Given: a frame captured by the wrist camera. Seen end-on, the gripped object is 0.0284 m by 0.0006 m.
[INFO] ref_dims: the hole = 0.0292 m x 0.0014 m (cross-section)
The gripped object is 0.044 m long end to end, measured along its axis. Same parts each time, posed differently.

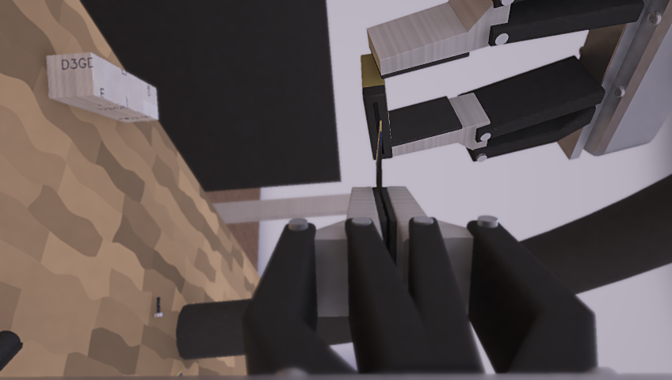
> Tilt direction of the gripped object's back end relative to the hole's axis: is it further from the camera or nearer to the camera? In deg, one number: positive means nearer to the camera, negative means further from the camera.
-9.6

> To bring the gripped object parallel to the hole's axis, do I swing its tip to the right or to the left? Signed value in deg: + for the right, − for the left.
-2.9

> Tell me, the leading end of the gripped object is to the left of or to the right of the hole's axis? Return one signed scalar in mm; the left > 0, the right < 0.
0.5

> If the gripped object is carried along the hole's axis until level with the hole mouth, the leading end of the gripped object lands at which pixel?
(377, 124)

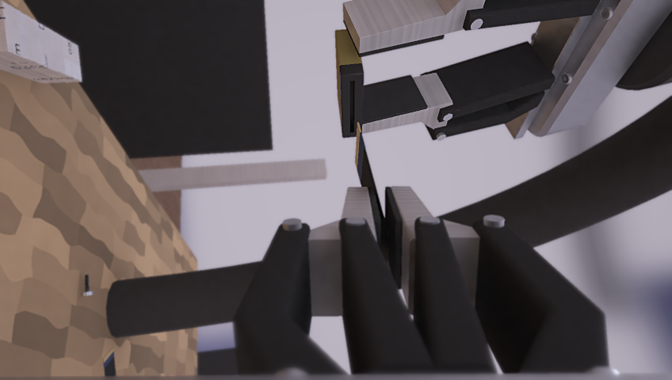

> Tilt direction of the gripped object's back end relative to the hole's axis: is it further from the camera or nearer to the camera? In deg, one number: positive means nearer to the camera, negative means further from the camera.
-7.1

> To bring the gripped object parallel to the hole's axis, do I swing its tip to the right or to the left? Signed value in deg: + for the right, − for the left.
6.0

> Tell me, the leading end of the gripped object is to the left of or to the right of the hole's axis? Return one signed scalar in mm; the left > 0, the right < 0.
0.2

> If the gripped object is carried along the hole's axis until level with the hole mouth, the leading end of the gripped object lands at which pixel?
(351, 109)

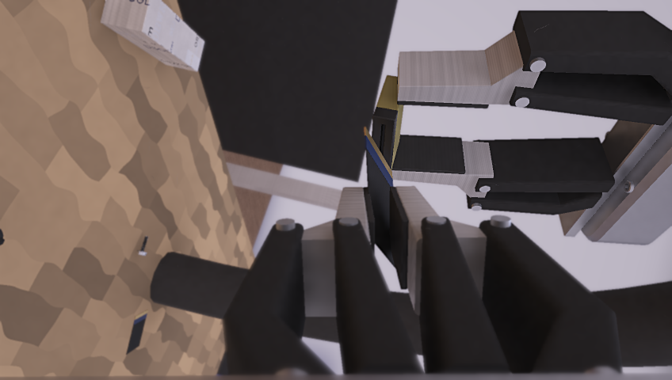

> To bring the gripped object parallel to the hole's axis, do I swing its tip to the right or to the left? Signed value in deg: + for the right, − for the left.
15.9

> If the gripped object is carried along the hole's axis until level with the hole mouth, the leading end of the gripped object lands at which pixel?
(381, 143)

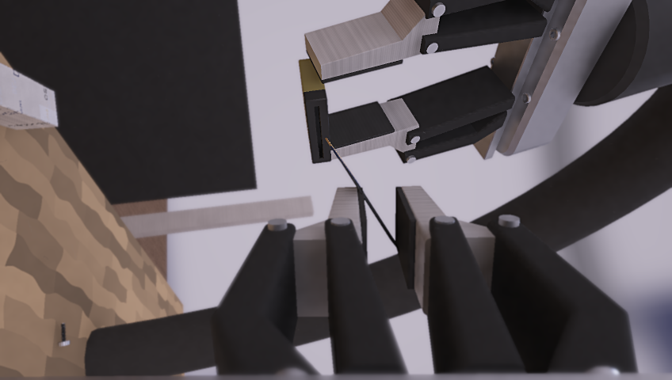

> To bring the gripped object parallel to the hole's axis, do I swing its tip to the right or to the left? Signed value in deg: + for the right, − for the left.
17.3

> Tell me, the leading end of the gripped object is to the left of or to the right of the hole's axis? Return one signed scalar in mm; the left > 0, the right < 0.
-6.1

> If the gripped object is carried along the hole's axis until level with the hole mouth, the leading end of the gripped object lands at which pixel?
(334, 131)

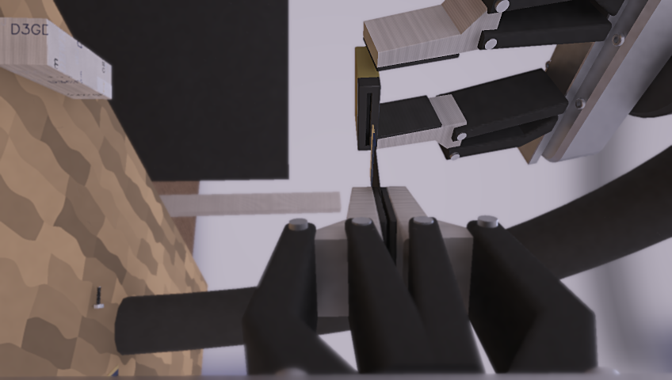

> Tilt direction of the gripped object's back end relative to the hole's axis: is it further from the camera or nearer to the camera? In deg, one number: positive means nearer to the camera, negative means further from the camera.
0.1

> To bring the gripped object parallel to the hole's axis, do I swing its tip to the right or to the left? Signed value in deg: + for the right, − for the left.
0.0

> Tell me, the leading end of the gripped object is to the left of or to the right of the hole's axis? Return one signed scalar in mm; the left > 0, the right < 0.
0.0

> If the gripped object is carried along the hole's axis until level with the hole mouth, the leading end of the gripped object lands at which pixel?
(368, 121)

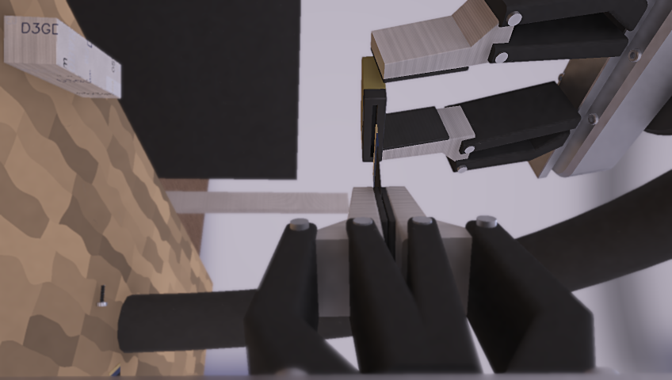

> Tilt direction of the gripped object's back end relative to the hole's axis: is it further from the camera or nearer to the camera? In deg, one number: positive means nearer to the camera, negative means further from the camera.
0.0

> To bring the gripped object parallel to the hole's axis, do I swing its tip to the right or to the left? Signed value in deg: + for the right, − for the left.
0.0

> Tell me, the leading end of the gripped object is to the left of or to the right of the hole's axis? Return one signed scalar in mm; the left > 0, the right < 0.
0.0

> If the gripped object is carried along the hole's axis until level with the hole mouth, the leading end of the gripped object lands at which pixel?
(373, 133)

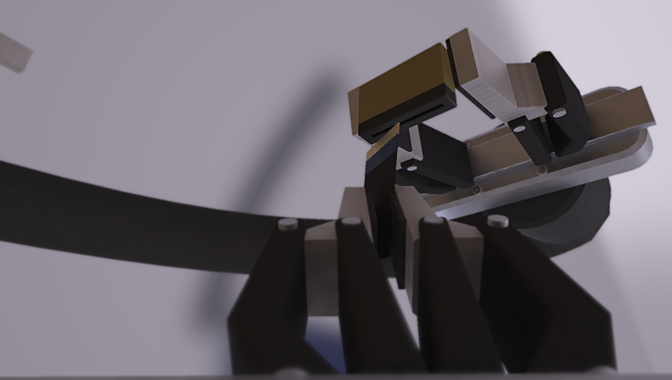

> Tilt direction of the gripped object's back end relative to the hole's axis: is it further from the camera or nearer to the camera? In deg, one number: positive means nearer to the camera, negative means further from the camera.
-9.9

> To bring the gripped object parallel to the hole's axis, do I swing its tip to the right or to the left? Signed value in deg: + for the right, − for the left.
-5.0

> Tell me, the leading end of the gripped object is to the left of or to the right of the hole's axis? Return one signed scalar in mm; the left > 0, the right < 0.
8.3

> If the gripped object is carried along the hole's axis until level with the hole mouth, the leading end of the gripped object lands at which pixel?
(381, 131)

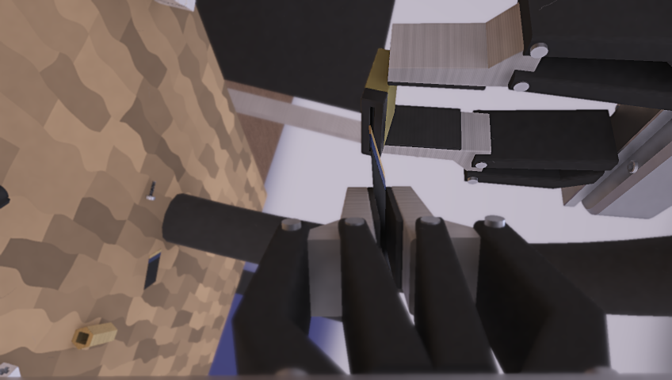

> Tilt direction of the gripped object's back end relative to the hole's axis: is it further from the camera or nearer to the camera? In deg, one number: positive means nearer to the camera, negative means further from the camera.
11.7

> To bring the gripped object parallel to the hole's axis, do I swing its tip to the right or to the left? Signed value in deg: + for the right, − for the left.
16.0

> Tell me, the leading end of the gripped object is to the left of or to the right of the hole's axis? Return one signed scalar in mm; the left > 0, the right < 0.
-4.3

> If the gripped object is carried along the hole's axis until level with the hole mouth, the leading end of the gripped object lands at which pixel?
(380, 140)
